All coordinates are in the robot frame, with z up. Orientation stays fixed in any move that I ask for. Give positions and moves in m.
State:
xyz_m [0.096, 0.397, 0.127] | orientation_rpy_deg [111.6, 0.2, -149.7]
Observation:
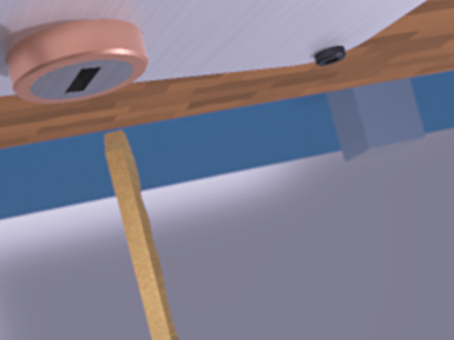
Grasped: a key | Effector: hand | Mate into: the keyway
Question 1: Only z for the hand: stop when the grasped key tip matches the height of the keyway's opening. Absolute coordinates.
[0.096, 0.397, 0.117]

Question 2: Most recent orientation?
[111.6, 0.2, -149.7]

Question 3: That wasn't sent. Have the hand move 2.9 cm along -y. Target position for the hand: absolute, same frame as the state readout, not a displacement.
[0.096, 0.368, 0.127]
